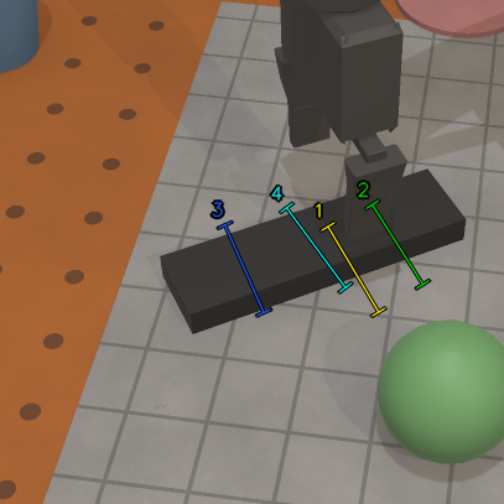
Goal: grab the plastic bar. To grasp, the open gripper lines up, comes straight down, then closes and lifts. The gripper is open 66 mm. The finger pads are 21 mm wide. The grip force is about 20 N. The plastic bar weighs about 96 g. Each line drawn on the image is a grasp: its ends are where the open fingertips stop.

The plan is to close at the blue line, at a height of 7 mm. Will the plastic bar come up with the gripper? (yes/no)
yes
